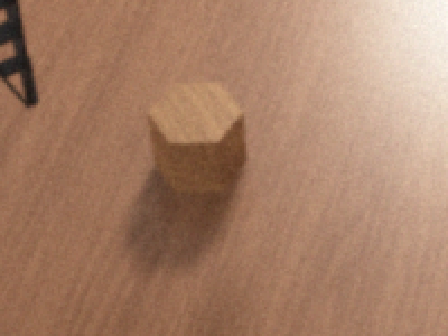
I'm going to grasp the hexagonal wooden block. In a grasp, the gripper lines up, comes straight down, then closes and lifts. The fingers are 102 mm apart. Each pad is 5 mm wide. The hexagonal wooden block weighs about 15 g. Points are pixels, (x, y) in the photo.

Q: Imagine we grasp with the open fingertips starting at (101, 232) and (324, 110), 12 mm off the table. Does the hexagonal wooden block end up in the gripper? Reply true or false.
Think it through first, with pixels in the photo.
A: Way in: clear.
The fingers overlap it by 16 mm from their tips.
They meet a corner or a slope.
That's too steep for friction to hold.
Answer: false
